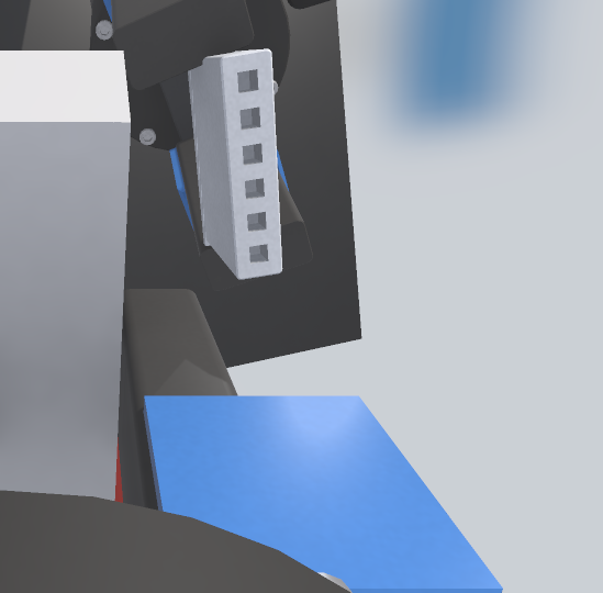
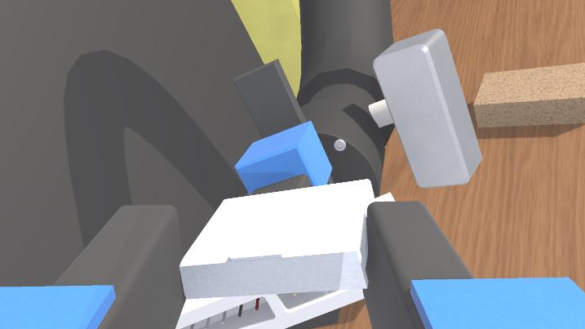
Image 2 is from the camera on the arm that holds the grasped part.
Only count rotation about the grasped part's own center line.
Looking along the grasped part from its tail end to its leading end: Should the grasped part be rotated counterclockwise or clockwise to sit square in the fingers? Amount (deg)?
clockwise, 16°
